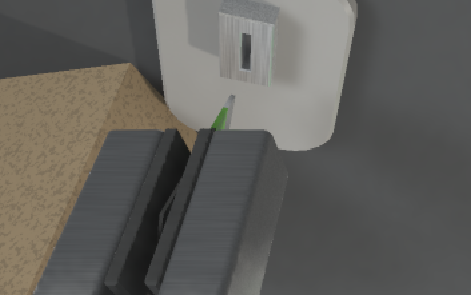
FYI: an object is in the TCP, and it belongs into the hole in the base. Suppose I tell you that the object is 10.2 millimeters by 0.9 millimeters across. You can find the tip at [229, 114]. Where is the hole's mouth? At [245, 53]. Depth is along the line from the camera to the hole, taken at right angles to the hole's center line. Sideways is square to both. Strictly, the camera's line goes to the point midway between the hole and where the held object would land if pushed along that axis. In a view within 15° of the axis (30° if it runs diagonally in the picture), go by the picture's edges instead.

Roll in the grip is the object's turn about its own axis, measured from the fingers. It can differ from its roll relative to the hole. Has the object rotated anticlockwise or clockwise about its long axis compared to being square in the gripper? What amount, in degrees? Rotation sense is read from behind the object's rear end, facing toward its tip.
Clockwise, 22°
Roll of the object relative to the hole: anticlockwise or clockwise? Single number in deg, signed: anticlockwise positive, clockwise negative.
-3
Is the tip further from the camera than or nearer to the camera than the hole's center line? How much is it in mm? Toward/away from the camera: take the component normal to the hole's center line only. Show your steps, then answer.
Tip at [229, 114], hole at [245, 53]
Gap along the axis ≈ 11.1 mm
Pushed straight in, it lands at [243, 71]
Its miss has a component of 17.8 px further from the camera
Scale that way ≈ 3.04 px/mm
Offset = 17.8 / 3.04 = 5.9 mm
Answer: Further, 5.9 mm
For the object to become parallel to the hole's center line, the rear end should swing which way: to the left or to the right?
Right
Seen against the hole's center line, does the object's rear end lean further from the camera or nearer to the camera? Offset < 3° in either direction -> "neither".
Nearer
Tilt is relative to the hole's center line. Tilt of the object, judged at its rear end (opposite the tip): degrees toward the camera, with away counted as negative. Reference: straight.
13°
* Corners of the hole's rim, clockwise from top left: [240, 33], [250, 35], [249, 71], [240, 69]
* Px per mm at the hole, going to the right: 5.4
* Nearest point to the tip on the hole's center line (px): [231, 96]
